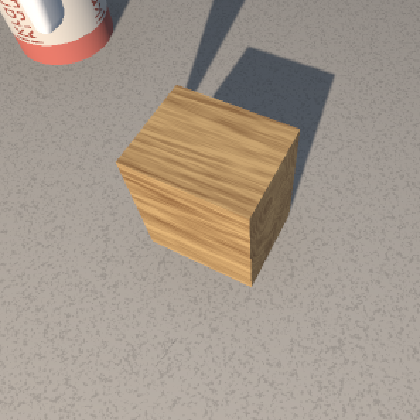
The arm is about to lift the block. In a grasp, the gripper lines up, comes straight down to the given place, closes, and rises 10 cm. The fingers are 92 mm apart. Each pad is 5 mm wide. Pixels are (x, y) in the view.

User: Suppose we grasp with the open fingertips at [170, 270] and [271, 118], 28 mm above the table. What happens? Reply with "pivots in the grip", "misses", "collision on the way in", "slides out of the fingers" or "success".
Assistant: success
